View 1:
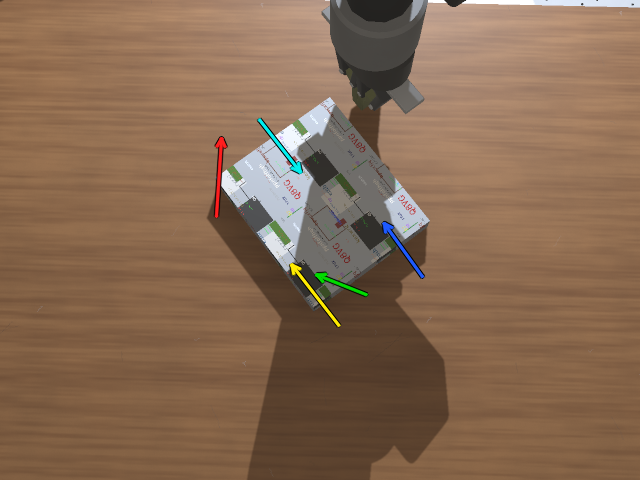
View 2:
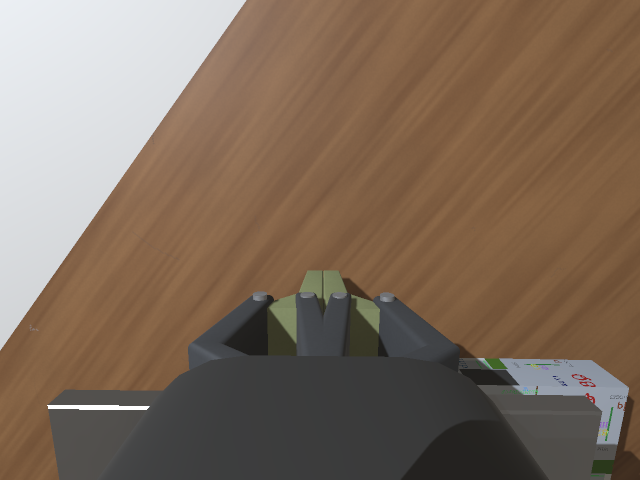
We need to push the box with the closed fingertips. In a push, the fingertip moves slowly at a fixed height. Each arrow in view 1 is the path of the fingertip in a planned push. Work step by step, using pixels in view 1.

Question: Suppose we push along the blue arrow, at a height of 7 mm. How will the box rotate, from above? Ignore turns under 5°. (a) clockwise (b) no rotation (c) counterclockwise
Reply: Center of mass: [321, 202]
Path: [422, 276] to [384, 223]
Looking along the push, its line passes 34 mm right of the center of mass.
Pushing on the right turns it counterclockwise.
Answer: c
